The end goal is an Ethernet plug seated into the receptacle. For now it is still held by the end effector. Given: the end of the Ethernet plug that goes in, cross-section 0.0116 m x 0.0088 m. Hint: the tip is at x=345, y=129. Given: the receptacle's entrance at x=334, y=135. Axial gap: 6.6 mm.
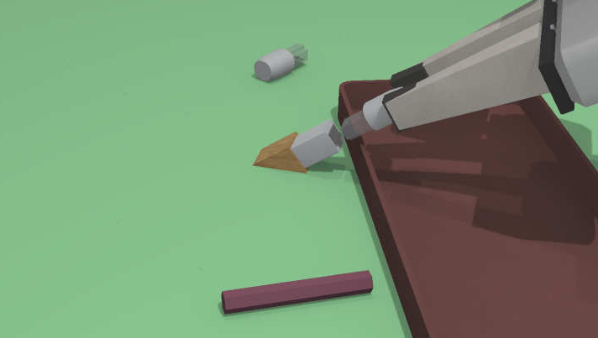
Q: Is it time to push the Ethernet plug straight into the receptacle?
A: Yes. It's lined up and straight, so guide it straight in.
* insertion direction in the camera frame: [-0.80, 0.39, 0.46]
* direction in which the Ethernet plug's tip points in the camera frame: [-0.80, 0.39, 0.46]
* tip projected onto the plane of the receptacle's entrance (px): x=334, y=135
